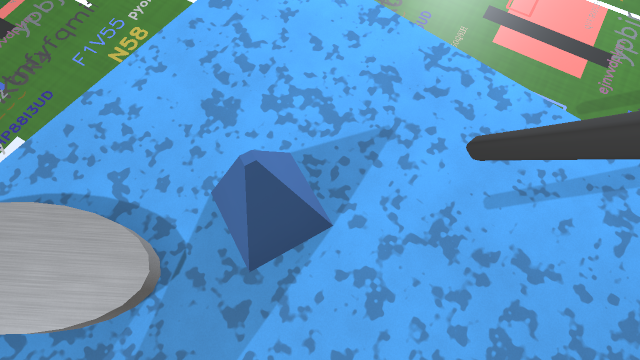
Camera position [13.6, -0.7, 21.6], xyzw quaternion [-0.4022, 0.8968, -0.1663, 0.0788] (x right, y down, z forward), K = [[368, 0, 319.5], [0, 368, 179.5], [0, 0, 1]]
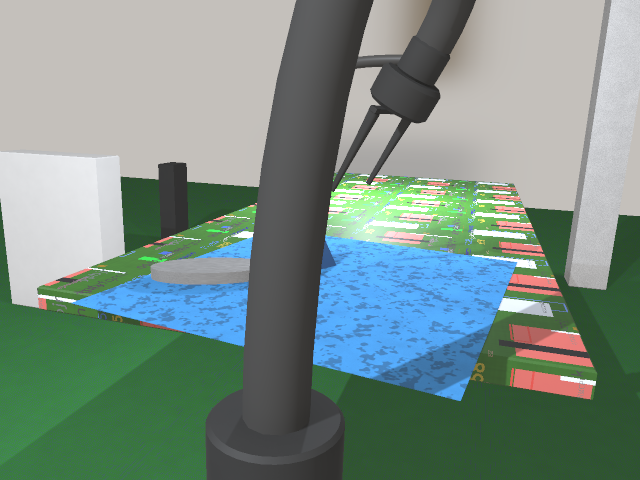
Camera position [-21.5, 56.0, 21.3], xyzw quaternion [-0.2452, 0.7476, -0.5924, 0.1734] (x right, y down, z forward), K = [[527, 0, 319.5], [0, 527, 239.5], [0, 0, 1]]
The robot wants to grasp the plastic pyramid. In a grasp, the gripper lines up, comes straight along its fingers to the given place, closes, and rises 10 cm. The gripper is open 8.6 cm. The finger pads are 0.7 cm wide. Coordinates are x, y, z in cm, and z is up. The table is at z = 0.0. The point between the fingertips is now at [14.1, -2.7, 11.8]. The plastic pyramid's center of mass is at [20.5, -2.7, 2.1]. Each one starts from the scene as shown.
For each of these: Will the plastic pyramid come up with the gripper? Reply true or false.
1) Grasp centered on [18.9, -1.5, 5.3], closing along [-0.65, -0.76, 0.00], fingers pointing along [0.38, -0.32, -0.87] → false
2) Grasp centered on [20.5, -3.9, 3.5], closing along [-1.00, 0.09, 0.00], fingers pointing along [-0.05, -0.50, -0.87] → true
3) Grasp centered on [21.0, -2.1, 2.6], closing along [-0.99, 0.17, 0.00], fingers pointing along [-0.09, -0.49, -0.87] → true
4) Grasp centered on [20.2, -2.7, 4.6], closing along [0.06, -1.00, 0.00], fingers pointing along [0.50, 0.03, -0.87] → true
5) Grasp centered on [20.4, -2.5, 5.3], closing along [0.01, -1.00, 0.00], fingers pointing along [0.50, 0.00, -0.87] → true
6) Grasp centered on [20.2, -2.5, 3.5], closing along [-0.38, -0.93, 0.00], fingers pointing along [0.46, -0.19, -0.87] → true
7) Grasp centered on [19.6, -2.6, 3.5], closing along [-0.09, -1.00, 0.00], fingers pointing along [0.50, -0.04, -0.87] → true
